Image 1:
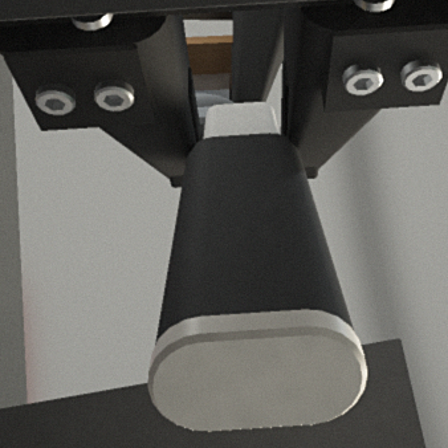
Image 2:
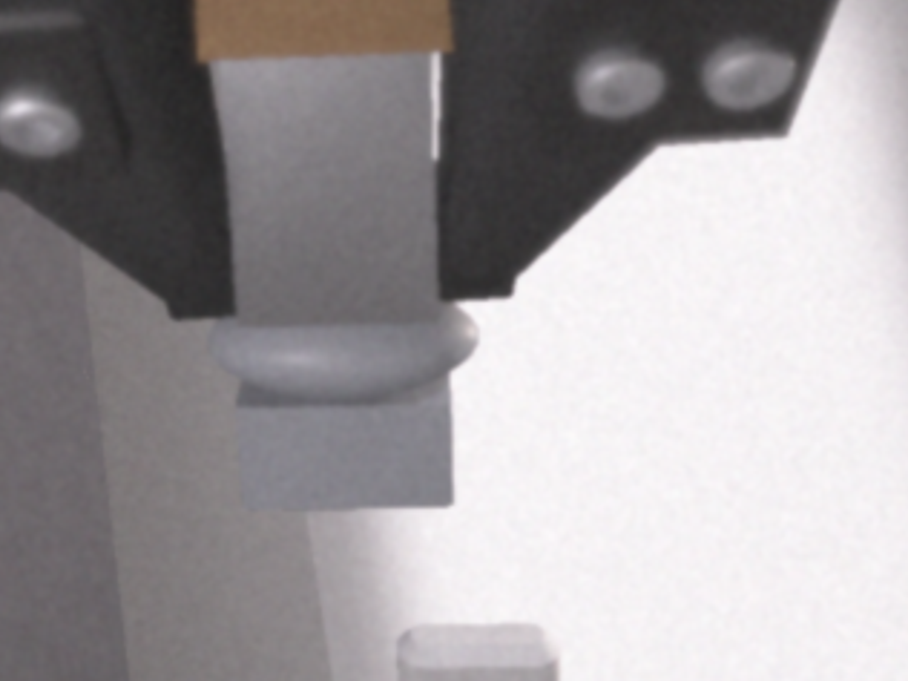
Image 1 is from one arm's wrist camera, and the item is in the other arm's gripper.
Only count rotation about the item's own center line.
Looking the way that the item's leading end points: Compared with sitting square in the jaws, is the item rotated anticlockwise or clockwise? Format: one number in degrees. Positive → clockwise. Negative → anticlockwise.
3.4
